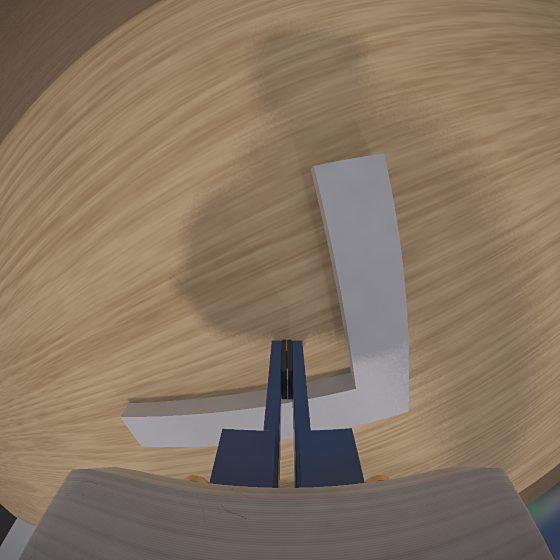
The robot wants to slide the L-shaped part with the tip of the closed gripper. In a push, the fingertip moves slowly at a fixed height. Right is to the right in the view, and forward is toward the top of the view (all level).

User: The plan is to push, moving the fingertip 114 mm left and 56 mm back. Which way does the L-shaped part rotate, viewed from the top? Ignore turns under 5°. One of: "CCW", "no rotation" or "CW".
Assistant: no rotation
